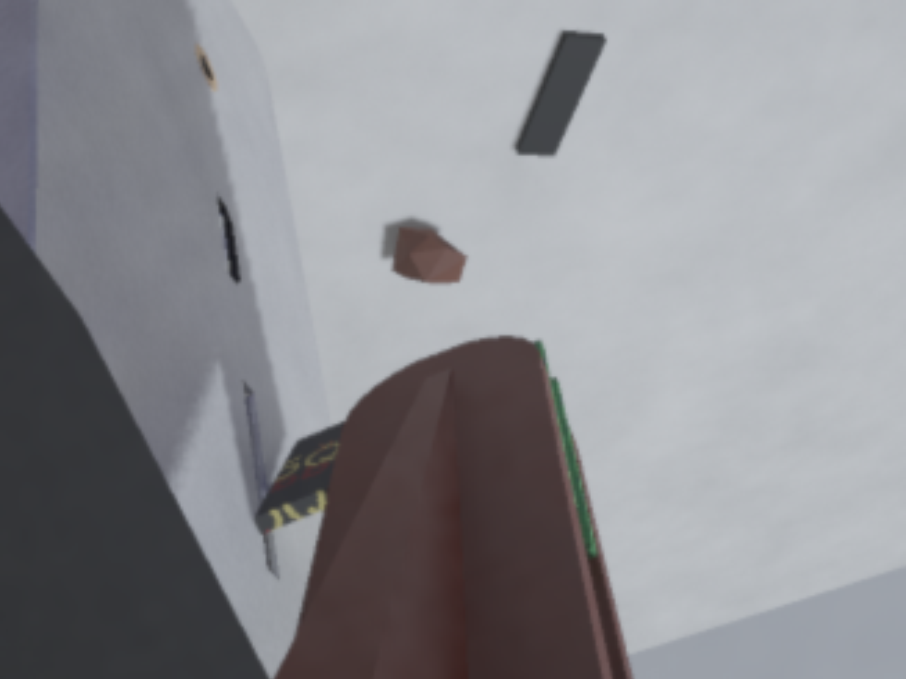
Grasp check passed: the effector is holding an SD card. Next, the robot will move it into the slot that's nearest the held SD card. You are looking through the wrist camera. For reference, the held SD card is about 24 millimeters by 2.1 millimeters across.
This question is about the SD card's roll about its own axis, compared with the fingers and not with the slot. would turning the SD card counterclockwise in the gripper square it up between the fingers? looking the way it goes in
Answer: yes

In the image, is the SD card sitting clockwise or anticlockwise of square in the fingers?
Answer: clockwise

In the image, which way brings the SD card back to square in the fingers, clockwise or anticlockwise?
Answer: anticlockwise

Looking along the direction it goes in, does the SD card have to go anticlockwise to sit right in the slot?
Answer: Yes

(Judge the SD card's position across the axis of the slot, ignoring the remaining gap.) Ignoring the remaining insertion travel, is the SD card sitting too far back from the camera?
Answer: Yes.

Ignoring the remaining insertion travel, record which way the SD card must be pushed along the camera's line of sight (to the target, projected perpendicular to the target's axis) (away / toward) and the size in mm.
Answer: Toward, 3.5 mm

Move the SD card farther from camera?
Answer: No

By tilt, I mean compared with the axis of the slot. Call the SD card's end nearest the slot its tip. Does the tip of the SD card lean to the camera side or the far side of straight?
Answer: It leans to the far side, by 4°.

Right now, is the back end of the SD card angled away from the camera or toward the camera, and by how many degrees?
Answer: Toward the camera, 4 degrees

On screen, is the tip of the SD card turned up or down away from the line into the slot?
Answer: down

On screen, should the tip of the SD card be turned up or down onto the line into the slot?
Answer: up

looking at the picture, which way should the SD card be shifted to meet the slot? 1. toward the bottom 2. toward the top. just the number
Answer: 2
